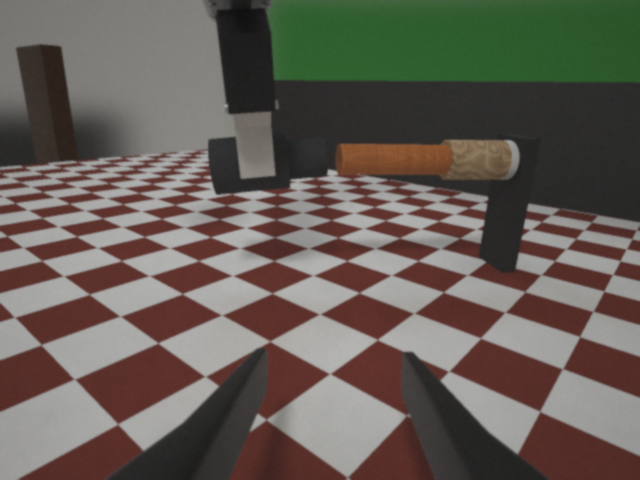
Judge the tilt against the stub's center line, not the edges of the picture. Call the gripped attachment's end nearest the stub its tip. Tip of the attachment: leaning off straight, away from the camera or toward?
Toward

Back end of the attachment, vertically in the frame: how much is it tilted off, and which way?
5°, down

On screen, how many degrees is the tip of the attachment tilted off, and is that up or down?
5°, up

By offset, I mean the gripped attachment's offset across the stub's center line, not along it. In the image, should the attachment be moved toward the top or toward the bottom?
Bottom

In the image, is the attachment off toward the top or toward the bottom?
Top

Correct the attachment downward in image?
Yes
